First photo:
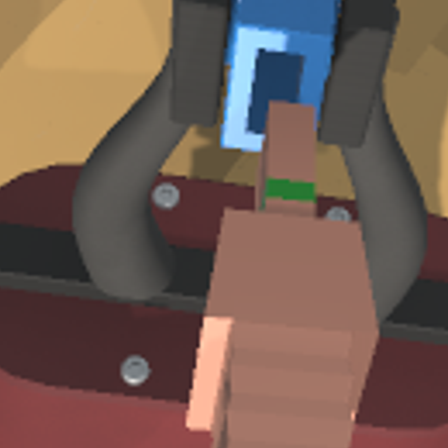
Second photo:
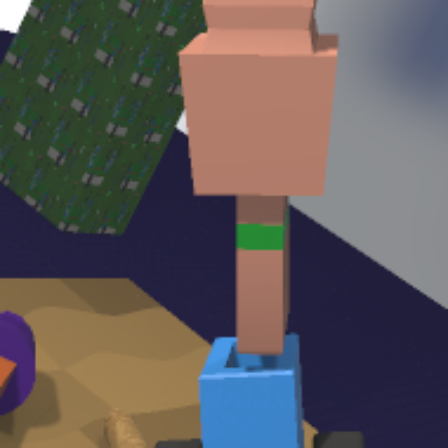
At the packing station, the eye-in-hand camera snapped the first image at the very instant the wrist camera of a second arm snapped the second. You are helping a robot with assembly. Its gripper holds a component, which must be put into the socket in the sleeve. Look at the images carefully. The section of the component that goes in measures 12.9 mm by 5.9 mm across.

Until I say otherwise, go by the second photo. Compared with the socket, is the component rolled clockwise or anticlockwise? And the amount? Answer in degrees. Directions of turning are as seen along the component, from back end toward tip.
clockwise, 1 degree
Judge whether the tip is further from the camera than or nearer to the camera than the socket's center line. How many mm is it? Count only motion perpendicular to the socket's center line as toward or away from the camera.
nearer, 4.3 mm
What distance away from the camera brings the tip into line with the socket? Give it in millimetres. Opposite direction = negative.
4.3
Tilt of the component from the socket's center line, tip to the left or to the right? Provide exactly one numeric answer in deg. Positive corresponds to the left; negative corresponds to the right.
3
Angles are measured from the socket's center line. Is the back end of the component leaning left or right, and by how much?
Right, 3°
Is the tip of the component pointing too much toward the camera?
No
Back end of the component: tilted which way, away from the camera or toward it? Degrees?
Toward the camera, 9°
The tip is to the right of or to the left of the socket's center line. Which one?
right
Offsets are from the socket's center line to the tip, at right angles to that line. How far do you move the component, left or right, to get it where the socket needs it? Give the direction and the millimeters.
1.8 mm left
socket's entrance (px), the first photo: [274, 94]
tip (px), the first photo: [285, 137]
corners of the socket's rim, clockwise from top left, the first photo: [257, 47], [305, 55], [291, 139], [245, 132]
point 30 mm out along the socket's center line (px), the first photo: [257, 233]
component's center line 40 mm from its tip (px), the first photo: [279, 383]
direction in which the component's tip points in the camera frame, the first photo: [-0.04, -0.67, 0.74]
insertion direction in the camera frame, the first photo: [0.00, -0.54, 0.84]
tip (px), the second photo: [263, 335]
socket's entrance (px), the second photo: [251, 353]
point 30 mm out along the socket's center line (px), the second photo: [239, 138]
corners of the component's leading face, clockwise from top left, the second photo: [247, 316], [287, 317], [281, 354], [238, 354]
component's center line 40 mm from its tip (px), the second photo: [264, 42]
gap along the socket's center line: 3.5 mm
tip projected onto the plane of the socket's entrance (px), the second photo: [265, 360]
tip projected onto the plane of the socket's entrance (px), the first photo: [287, 122]
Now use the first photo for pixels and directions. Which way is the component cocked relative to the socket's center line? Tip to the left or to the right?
left
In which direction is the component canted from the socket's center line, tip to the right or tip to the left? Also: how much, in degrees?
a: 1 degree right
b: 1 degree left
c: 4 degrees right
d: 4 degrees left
d
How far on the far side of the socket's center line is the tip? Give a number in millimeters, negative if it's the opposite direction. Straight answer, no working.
4.2
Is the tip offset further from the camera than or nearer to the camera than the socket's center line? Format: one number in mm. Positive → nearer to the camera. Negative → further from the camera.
-4.2
